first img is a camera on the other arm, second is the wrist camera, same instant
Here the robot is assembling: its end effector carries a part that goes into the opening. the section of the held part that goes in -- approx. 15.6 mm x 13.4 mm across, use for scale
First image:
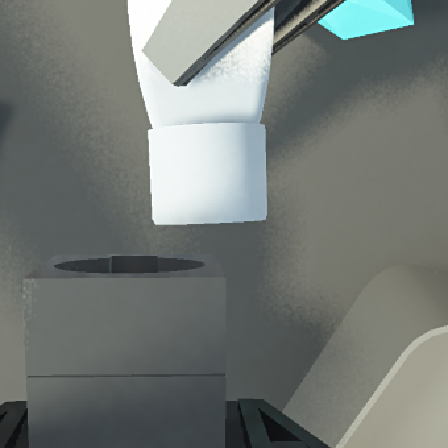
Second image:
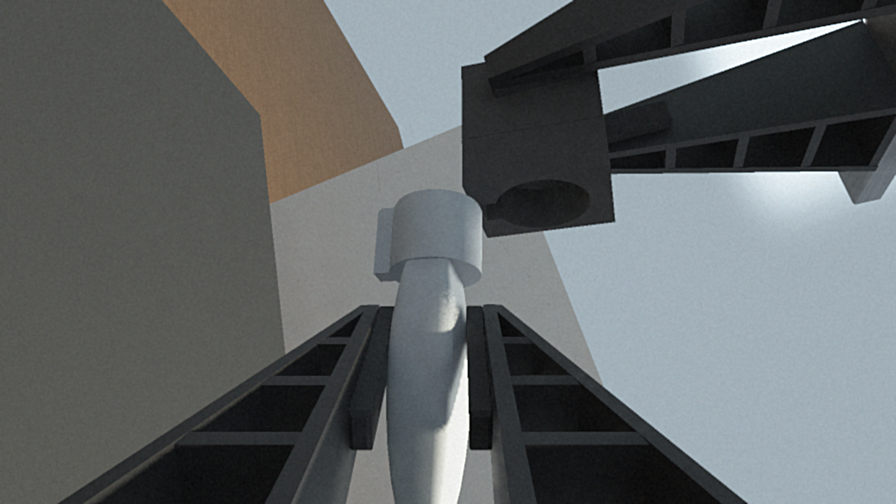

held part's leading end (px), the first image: (210,222)
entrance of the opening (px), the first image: (130,264)
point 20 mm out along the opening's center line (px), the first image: (126,55)
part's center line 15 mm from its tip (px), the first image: (204,89)
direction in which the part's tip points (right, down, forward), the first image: [0.04, 0.99, 0.15]
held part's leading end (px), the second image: (437,209)
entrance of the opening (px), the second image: (542,205)
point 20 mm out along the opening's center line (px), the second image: (551,323)
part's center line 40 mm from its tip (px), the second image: (427,490)
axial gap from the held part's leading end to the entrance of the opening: 3 mm
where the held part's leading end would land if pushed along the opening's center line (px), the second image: (438,190)
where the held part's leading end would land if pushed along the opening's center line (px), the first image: (210,250)

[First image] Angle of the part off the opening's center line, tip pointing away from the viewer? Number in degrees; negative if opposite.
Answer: -2.1

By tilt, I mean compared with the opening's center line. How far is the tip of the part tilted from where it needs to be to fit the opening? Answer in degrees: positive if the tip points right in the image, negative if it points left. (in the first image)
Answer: +2.2°

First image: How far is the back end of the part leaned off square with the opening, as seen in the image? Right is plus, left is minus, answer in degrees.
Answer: -2.2°

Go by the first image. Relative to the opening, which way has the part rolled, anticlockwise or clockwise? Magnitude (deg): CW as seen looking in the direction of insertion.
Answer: clockwise, 3.9°

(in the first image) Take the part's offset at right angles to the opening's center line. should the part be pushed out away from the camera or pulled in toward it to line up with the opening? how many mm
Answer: pulled in toward the camera, 15 mm

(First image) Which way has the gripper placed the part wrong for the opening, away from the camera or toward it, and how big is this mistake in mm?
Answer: Away from the camera, 15 mm.
